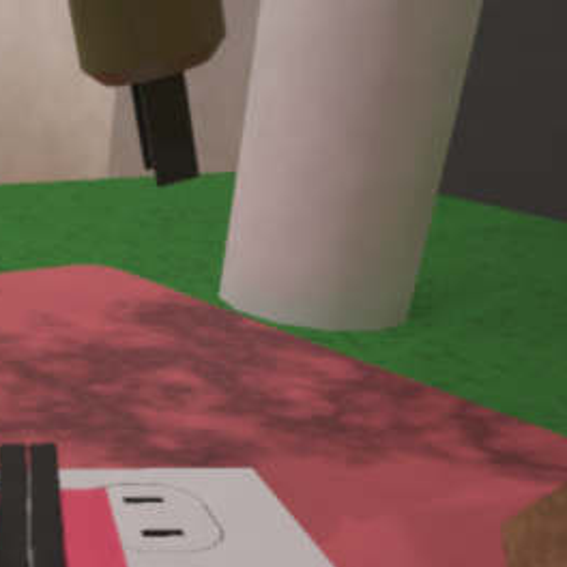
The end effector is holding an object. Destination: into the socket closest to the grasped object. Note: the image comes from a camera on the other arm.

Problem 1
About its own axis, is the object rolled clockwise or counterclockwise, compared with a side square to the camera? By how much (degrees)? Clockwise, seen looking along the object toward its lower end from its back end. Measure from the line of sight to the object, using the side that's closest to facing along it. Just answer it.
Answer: Counterclockwise, 7°
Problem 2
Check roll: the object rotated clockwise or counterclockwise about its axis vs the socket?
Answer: Clockwise
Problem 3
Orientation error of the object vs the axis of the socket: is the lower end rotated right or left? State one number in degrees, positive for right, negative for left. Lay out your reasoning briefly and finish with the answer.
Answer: Lower end at (170, 173)
20 mm back along its center line: (148, 32)
If it were straight, that would be at (189, 28)
The difference has a component of 39.4 px left
At about 6.96 px/mm, that's 39.4 / 6.96 = 5.7 mm
Its back end leans asin(5.7 / 20) = 17° that way, so its lower end points right
=> 17
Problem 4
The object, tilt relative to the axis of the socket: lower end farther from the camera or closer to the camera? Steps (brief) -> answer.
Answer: If it were straight, the object would be seen about 82° from end-on
It's seen about 77° from end-on
Its back end leans 82 - 77 = 5° closer to the camera, so its lower end points farther from the camera
=> Farther
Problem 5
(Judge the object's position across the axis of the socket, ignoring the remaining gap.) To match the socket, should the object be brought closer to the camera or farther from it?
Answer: Closer
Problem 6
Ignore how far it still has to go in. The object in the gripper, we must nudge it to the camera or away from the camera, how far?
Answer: To the camera, 8.2 mm.
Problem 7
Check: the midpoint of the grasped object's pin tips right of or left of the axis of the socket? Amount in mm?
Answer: Left, 4.2 mm
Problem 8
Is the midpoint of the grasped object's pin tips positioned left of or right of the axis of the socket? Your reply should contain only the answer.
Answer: Left
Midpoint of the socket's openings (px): (152, 516)
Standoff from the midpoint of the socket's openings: 54.1 mm
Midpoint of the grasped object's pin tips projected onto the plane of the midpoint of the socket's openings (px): (131, 493)
